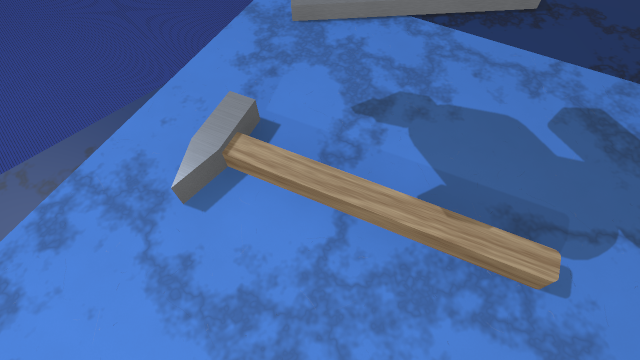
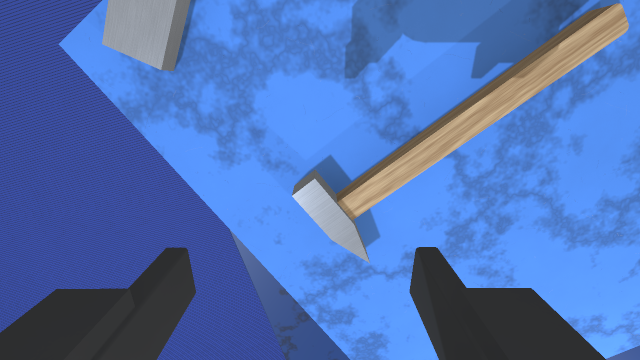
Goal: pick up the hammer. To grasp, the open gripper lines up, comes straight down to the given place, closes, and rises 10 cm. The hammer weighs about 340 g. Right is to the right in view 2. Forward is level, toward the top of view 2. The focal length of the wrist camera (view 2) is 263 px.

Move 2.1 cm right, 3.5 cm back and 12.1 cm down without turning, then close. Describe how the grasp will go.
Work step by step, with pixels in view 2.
Open fingertips: (288, 209) and (383, 209)
Their height above the table: 1.0 cm
Way in: clear.
The fingers overlap it by 1.3 cm from their tips.
Width at the pads: 4.1 cm
Once gripped, the pads press on it about 10° from head-on.
Weight: about 340 g
Center of mass: (348, 201), 1.2 cm horizontally from the middle of where it's gripped
The pads can hold that.
Answer: It's held firmly, and lifts cleanly.

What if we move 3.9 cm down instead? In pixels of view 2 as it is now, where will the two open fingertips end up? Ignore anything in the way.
(228, 218) and (385, 218)

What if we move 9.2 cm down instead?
(252, 182) and (367, 182)
